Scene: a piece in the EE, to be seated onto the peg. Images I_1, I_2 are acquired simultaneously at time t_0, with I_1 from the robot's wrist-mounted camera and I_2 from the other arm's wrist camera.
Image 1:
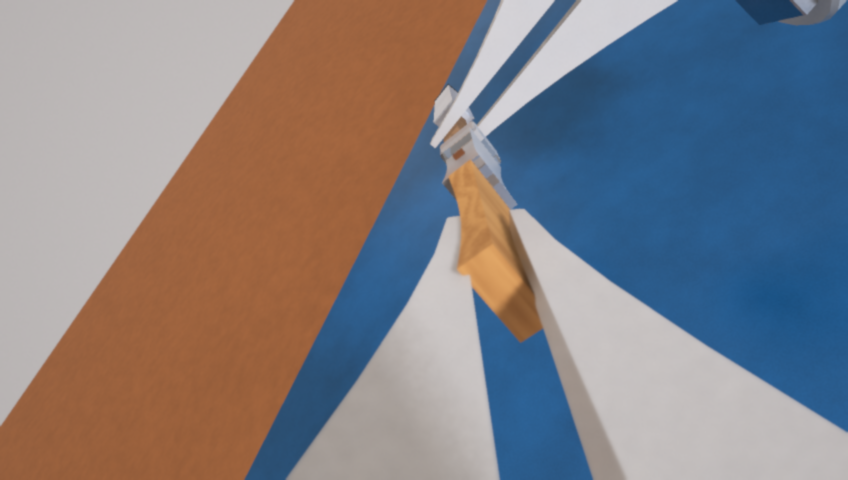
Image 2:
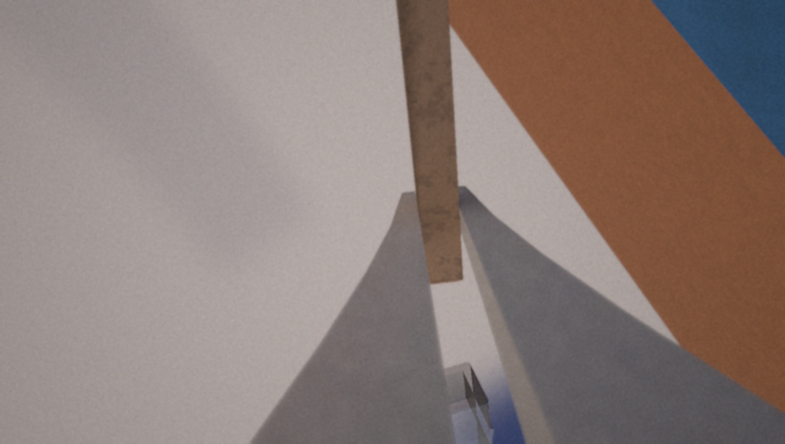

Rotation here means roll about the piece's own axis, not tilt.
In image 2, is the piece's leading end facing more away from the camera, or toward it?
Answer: Toward

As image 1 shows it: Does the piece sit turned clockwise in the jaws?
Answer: No

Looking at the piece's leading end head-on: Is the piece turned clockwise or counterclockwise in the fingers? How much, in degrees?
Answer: 31.5° clockwise

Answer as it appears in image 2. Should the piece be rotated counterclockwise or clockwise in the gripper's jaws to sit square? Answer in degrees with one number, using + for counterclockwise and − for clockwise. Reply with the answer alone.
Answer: 31.5

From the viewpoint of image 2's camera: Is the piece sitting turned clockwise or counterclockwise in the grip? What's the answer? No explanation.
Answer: Clockwise
